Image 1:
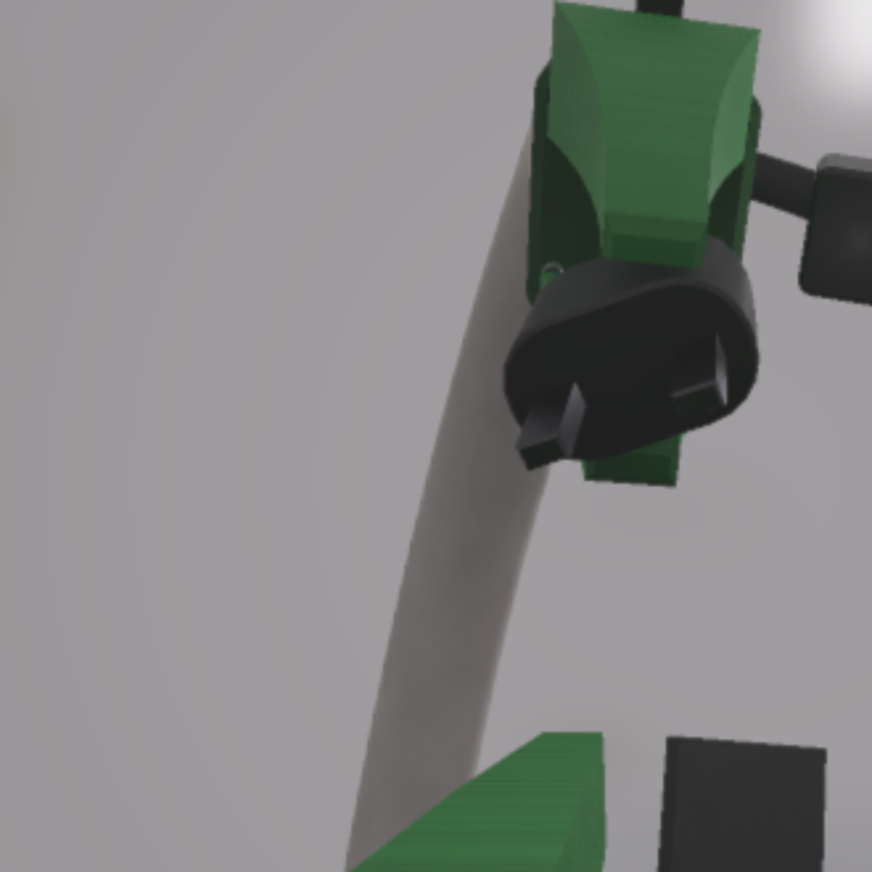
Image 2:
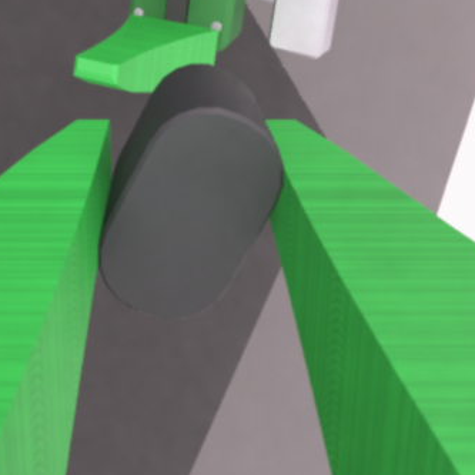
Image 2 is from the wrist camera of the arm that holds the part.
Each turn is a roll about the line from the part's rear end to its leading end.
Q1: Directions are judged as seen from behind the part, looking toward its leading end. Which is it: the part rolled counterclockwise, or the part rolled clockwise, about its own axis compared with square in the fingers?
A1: Clockwise
